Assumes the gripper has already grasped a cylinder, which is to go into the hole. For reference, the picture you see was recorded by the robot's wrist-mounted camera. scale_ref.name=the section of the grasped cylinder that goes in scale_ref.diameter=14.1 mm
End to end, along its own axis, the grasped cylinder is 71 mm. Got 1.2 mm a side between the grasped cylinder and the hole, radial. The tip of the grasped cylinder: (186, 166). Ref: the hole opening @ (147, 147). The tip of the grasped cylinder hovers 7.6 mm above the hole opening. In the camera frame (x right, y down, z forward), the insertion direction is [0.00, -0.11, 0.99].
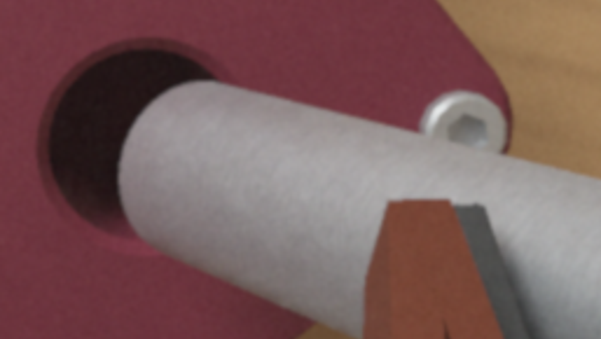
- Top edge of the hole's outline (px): (149, 50)
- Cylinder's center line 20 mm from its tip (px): (340, 219)
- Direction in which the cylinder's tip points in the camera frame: [-0.37, -0.09, 0.92]
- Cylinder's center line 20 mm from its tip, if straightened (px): (237, 227)
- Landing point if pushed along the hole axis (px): (170, 147)
